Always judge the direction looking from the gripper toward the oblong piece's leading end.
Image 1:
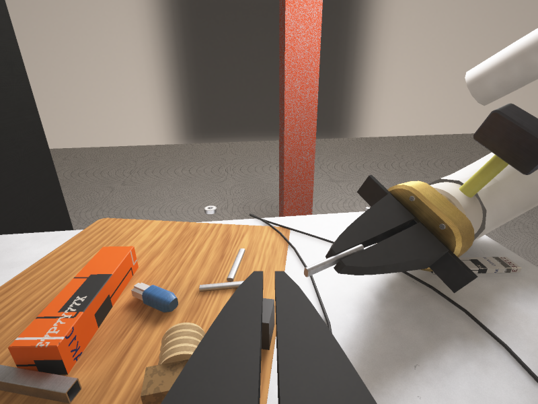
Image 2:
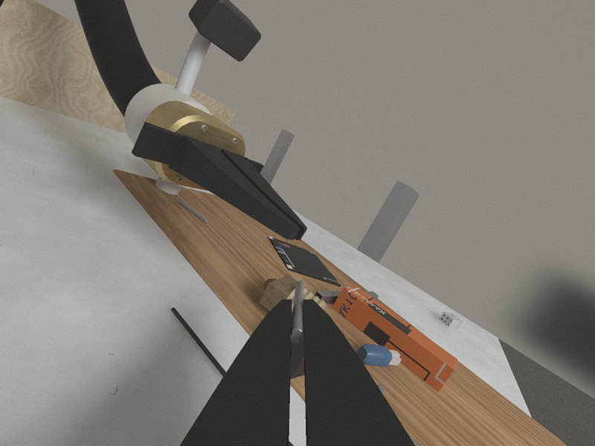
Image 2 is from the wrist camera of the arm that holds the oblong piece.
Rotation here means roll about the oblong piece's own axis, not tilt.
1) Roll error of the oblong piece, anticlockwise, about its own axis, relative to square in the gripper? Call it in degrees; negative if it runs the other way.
-19.3
